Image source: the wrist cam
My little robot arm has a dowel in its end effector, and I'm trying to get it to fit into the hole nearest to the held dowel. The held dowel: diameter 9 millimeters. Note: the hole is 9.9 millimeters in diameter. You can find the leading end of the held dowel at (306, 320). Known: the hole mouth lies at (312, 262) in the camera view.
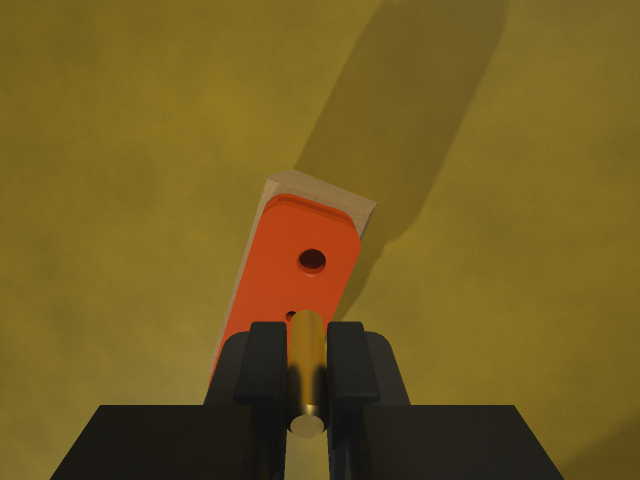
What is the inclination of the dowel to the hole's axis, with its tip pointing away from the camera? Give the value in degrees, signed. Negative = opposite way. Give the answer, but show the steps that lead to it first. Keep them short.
If it were straight, the dowel would be seen about 33° from end-on
It's seen about 37° from end-on
Its back end leans 37 - 33 = 4° away from the camera, so its tip points toward the camera
Answer: -4
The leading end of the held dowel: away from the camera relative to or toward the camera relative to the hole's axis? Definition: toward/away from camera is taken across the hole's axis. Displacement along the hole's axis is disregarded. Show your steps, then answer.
Tip at (306, 320), hole at (312, 262)
Gap along the axis ≈ 33.5 mm
Pushed straight in, it lands at (306, 269)
Its miss has a component of 6.4 px away from the camera
Scale that way ≈ 2.54 px/mm
Offset = 6.4 / 2.54 = 2.5 mm
Answer: away
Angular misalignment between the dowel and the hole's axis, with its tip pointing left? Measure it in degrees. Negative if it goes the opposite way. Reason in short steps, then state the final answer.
Tip at (306, 320)
30 mm back along its center line: (307, 412)
If it were straight, that would be at (306, 403)
The difference has a component of 0.6 px right
At about 4.95 px/mm, that's 0.6 / 4.95 = 0.1 mm
Its back end leans asin(0.1 / 30) = 0° that way
Answer: 0
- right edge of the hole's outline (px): (326, 262)
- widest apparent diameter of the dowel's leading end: 24 px
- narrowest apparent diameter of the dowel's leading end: 19 px
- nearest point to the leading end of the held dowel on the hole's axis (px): (314, 312)
